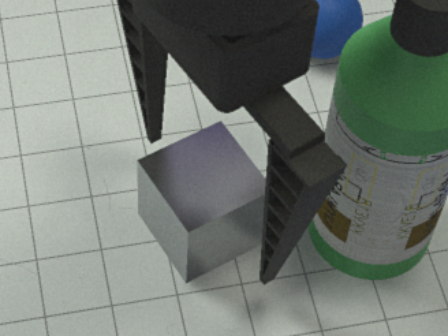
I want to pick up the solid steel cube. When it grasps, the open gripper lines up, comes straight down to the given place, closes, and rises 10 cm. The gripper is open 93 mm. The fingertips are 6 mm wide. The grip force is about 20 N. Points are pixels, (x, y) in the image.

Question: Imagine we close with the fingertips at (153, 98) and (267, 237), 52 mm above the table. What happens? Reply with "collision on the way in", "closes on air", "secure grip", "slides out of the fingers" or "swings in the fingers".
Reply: closes on air
